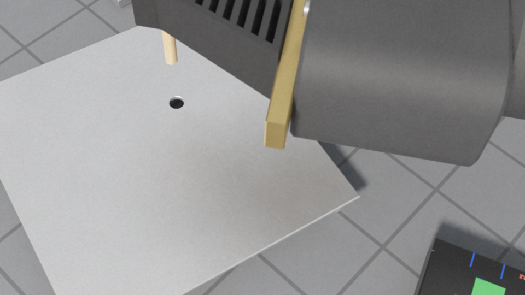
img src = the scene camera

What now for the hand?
It's lined up and straight, so guide it straight in.
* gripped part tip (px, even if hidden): [171, 60]
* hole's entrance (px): [176, 102]
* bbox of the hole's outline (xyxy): [169, 96, 184, 108]
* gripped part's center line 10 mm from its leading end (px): [169, 42]
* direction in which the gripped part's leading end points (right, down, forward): [-0.03, 0.55, 0.83]
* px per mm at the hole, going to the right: 2.6
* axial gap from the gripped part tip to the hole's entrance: 25 mm
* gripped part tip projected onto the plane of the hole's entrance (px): [175, 101]
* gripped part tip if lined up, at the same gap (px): [172, 61]
